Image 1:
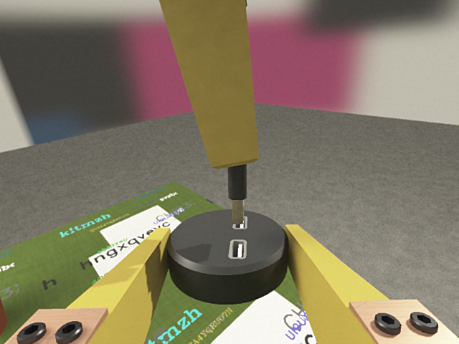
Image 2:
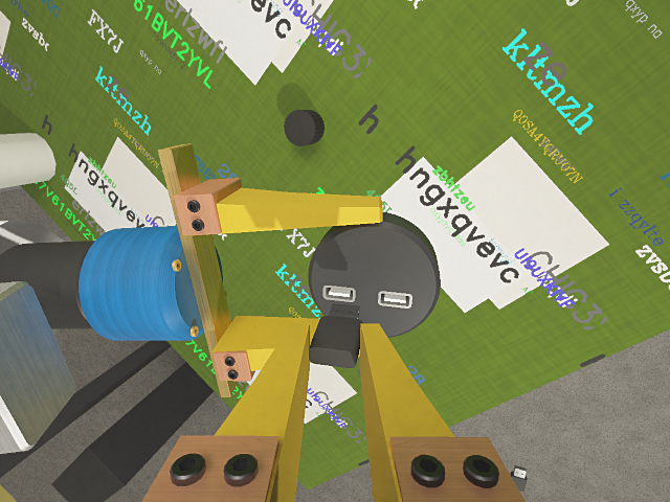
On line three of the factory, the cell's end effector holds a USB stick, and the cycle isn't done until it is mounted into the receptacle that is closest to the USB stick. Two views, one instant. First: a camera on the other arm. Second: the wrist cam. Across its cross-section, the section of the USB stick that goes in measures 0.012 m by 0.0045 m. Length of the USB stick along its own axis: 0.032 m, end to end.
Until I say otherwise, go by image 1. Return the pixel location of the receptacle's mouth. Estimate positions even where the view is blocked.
(237, 248)
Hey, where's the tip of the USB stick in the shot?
(238, 218)
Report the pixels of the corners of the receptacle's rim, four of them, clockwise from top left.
(232, 240), (244, 241), (243, 257), (230, 257)
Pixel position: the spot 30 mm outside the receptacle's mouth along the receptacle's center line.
(236, 184)
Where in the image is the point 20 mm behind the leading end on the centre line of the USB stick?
(237, 175)
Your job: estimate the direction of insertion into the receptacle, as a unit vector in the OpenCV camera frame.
[0.02, 0.96, 0.26]
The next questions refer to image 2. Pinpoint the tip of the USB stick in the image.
(346, 308)
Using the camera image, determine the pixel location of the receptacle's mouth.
(339, 293)
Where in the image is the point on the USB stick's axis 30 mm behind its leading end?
(333, 353)
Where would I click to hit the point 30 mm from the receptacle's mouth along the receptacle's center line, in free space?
(325, 331)
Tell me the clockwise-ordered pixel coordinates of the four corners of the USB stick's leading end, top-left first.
(332, 303), (360, 305), (359, 314), (332, 312)
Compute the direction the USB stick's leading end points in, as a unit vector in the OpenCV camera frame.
[0.18, -0.38, 0.91]
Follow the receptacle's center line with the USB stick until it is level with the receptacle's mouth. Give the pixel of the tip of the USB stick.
(350, 295)
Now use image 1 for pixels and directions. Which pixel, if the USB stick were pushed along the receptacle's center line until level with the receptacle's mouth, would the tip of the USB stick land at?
(238, 242)
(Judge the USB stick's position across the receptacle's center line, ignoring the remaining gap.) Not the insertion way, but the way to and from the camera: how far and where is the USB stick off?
5.2 mm too far from the camera
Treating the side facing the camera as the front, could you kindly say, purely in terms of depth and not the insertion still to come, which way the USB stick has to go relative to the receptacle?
Toward the front
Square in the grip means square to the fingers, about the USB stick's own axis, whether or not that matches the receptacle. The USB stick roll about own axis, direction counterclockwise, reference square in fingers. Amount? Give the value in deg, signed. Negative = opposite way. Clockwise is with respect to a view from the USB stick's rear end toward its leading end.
0
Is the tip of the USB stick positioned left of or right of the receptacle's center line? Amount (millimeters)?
Right, 0.4 mm
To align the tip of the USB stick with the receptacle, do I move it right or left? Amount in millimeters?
Left, 0.4 mm
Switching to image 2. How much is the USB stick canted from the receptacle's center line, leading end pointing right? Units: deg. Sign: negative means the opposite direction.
0
